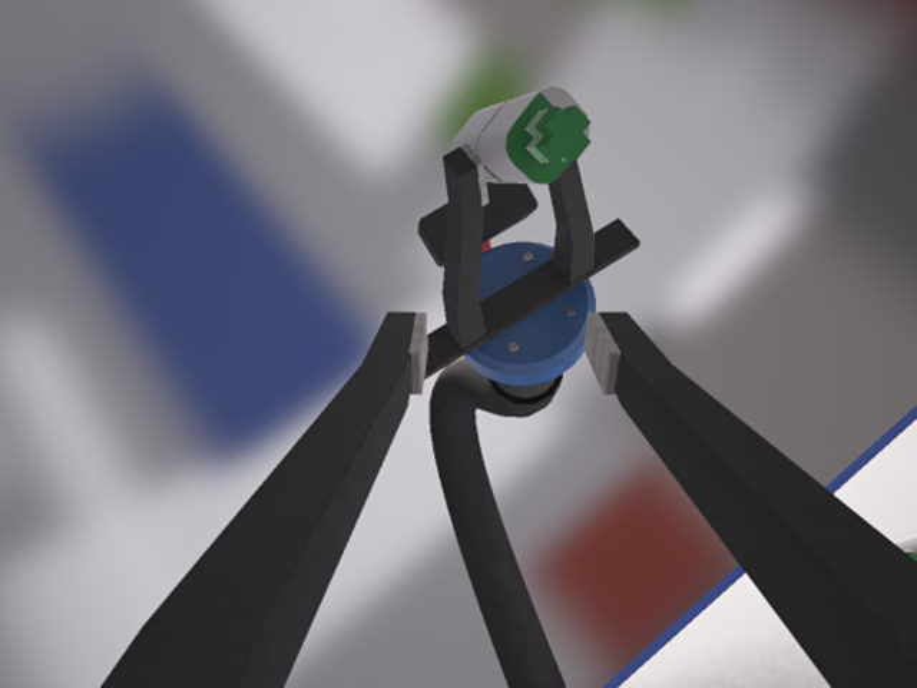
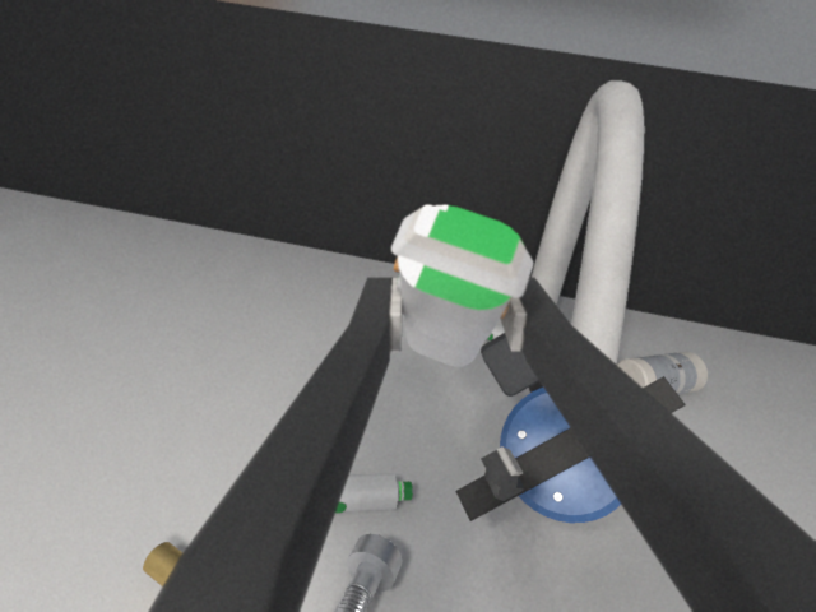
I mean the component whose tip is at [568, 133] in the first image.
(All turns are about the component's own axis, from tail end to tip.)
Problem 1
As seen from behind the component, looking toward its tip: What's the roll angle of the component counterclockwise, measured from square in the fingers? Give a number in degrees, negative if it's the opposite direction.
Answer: -21.6
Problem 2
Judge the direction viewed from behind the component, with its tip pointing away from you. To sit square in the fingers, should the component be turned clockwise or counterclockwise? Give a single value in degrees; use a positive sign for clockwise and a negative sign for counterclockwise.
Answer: -21.6
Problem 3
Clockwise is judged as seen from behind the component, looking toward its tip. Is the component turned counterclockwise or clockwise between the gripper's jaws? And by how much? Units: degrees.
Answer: Clockwise, 21.6°
